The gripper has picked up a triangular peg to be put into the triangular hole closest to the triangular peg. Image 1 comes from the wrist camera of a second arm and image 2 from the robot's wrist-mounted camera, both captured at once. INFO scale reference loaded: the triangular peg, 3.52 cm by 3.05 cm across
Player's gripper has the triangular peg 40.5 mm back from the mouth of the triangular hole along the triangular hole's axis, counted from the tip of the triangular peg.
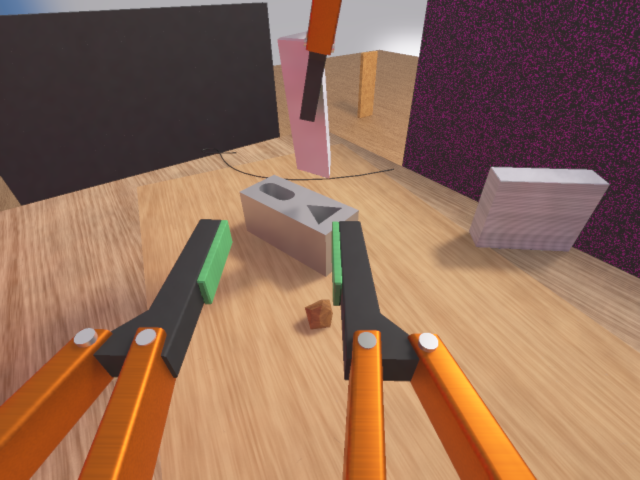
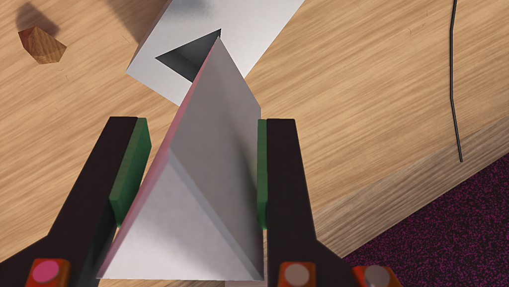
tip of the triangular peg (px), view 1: (319, 169)
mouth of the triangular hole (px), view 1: (322, 212)
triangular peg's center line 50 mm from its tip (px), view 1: (314, 116)
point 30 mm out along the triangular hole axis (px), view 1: (322, 184)
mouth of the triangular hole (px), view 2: (196, 62)
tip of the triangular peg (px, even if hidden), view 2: (219, 83)
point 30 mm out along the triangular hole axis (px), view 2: (196, 82)
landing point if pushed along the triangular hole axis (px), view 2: (216, 55)
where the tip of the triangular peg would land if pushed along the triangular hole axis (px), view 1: (319, 206)
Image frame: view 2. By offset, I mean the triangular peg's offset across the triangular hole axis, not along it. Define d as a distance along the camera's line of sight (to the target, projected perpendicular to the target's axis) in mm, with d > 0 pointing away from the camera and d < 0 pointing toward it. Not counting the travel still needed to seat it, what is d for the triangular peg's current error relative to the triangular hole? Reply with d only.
-3
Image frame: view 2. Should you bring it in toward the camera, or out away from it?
Out away from it
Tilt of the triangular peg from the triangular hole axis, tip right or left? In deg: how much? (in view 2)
right, 7 degrees
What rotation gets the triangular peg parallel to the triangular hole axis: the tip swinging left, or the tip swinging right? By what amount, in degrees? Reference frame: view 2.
left, 7 degrees
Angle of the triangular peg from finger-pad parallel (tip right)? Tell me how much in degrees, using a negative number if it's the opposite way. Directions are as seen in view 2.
0
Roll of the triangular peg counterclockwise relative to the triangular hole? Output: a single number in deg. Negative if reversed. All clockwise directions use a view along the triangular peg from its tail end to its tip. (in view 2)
37
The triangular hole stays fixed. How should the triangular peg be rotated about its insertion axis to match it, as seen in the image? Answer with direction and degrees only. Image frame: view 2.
clockwise 37 degrees
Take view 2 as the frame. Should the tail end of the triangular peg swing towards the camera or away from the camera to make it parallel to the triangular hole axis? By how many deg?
away, 3 degrees
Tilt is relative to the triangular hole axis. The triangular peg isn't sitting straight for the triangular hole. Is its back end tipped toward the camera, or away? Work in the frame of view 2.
Toward
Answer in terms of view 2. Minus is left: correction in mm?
-10 mm
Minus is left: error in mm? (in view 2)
10 mm
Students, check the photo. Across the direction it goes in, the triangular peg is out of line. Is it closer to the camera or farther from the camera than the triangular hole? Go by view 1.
Farther
